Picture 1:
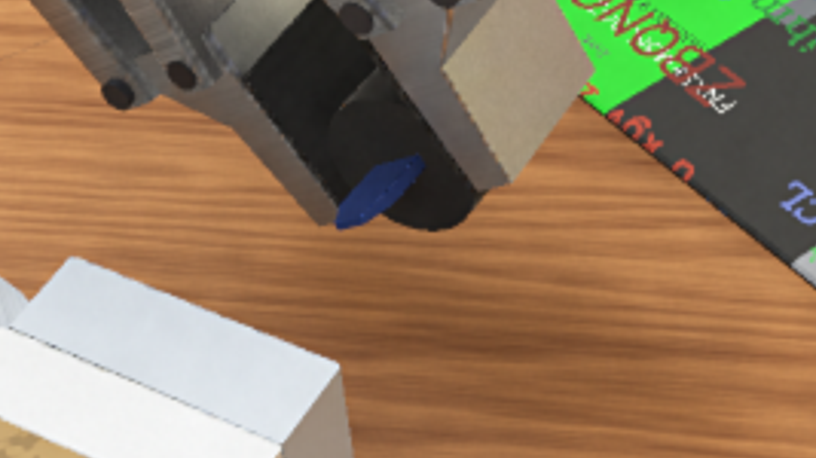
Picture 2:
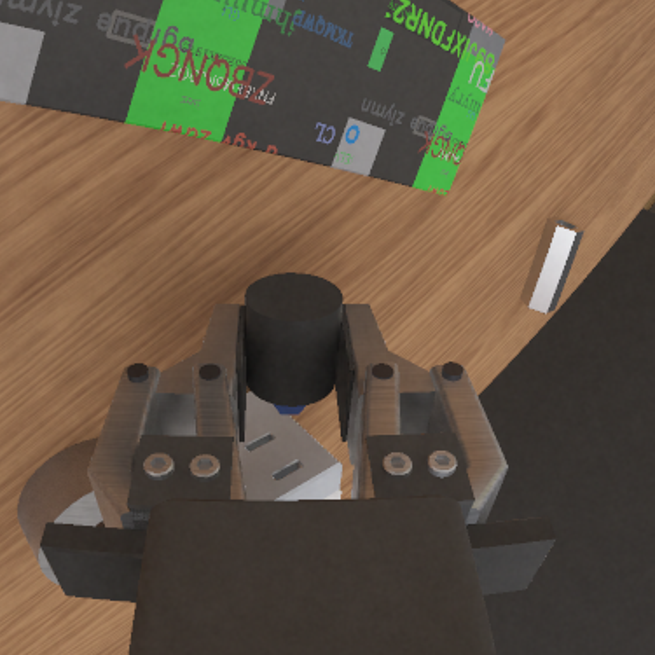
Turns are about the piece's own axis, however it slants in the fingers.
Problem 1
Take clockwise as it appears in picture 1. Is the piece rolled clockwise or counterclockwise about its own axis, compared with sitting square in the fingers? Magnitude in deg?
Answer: 1 degree counterclockwise
